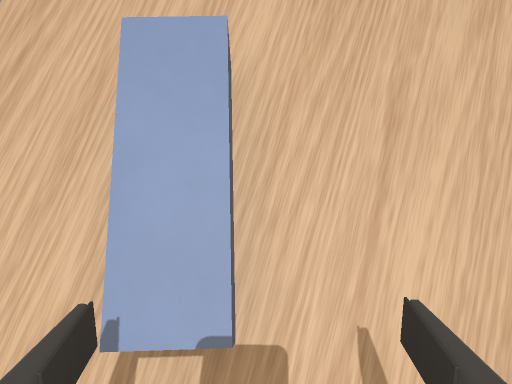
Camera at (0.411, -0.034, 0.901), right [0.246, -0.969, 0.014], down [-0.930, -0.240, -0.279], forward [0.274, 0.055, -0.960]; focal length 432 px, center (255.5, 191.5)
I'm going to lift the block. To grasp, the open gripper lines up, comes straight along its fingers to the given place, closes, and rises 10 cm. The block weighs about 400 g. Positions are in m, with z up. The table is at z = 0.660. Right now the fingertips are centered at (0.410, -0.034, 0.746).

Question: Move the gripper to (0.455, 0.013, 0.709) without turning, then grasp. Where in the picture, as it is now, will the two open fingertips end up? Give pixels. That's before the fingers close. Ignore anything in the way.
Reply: (60, 196) and (288, 194)

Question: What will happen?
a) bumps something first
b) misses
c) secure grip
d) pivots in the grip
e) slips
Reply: c
